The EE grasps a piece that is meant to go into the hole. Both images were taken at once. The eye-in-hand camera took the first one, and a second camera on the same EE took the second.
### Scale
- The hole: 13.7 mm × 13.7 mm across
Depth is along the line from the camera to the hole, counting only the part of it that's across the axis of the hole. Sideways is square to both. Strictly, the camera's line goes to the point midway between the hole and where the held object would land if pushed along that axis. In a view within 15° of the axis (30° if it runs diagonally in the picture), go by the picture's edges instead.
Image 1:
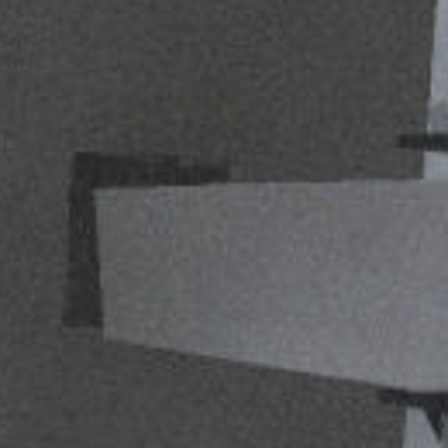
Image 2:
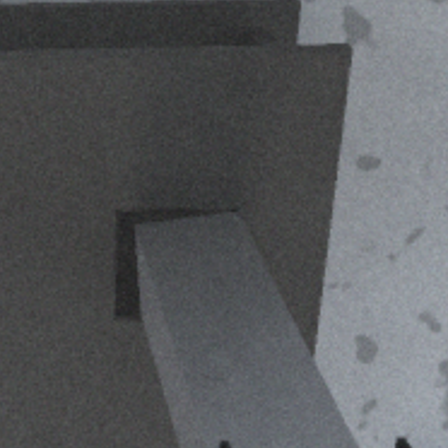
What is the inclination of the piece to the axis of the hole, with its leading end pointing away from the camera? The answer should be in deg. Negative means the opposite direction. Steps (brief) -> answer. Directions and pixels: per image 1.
If it were straight, the piece would be seen about 23° from end-on
It's seen about 22° from end-on
Its back end leans 23 - 22 = 1° toward the camera, so its leading end points away from the camera
Answer: 1
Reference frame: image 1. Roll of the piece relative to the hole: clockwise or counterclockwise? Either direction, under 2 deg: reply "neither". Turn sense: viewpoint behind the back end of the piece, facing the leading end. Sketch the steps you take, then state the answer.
Across its leading end, its midline runs from (165, 186) to (174, 333)
Matched to the hole, that would run from (174, 186) to (165, 333)
So it's rolled about 7° counterclockwise
Answer: counterclockwise
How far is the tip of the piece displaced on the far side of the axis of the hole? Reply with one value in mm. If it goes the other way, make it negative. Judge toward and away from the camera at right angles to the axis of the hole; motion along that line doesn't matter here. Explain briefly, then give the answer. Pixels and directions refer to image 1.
Image 1: leading end at (169, 260), hole at (152, 242)
Image 2: leading end at (188, 265), hole at (174, 265)
Let g be the gap along the axis, d the offset away from image 1's camera, and s the offset downward in image 1
s ≈ 1.4 mm
In image 1 it looks 1.5 mm out along the axis: 0.38 g + 0.93 d - 0.01 s = 1.5
In image 2 it looks 0.6 mm out along the axis: 0.42 g - 0.83 d + 0.37 s = 0.6
Solving: g = 1.9 mm, d = 0.9 mm
Answer: 0.9
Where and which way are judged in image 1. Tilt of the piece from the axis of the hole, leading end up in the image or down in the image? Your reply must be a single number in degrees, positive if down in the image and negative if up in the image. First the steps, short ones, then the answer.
Leading end at (169, 260)
30 mm back along its center line: (332, 270)
If it were straight, that would be at (339, 276)
The difference has a component of 4.9 px up in the image
At about 14.48 px/mm, that's 4.9 / 14.48 = 0.3 mm
Its back end leans asin(0.3 / 30) = 1° that way, so its leading end points down in the image
Answer: 1
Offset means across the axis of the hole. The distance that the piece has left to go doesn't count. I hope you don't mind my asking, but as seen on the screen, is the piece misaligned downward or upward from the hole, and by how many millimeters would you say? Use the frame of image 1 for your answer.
Downward, 1.4 mm
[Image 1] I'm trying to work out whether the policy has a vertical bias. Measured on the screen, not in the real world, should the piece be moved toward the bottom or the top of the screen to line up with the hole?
Top
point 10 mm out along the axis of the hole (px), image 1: (201, 246)
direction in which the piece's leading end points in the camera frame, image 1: [-0.53, -0.12, 0.84]
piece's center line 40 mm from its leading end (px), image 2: (256, 439)
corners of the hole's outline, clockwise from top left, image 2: (119, 212), (235, 210), (226, 316), (114, 318)
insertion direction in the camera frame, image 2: [-0.02, -0.47, 0.88]
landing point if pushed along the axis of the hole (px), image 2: (185, 258)
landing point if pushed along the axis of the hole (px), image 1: (160, 259)
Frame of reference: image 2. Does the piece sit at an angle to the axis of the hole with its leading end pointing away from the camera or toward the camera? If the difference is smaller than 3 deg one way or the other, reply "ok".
ok
